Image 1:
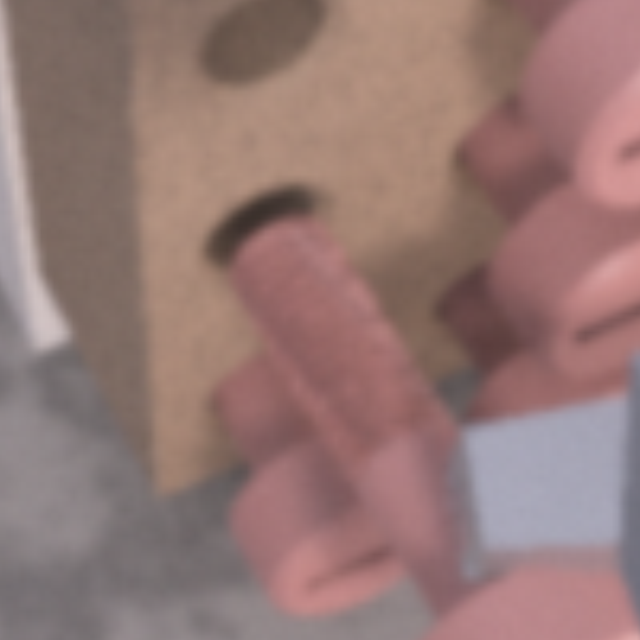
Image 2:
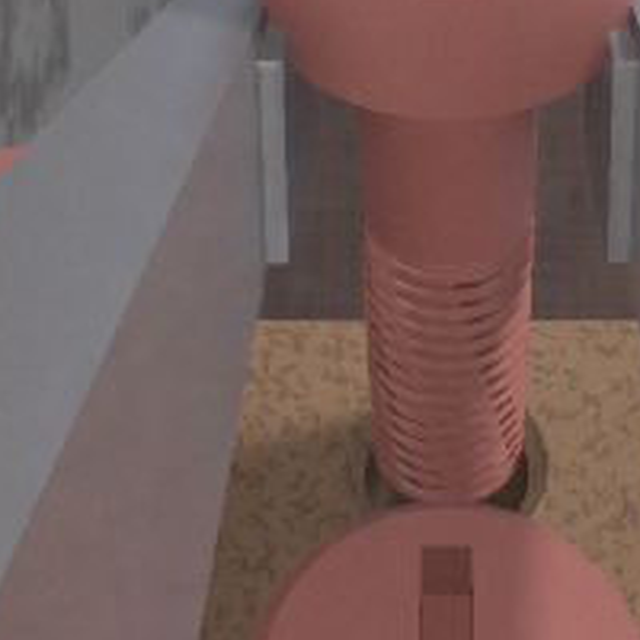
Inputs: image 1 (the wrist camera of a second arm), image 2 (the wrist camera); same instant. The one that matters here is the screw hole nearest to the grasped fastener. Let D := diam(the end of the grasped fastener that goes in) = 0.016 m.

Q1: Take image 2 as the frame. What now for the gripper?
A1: It's lined up and straight, so guide it straight in.
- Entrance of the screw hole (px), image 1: (266, 237)
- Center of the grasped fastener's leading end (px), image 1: (277, 254)
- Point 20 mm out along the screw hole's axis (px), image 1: (333, 344)
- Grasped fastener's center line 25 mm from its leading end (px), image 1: (364, 391)
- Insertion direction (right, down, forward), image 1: [-0.45, -0.73, 0.51]
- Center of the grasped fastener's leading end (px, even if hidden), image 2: (447, 441)
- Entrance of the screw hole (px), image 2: (446, 460)
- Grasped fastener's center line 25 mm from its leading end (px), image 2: (447, 288)
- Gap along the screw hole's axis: 3.3 mm
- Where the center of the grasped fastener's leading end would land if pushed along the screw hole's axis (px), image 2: (447, 460)
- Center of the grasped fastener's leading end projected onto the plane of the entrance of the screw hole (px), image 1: (266, 237)
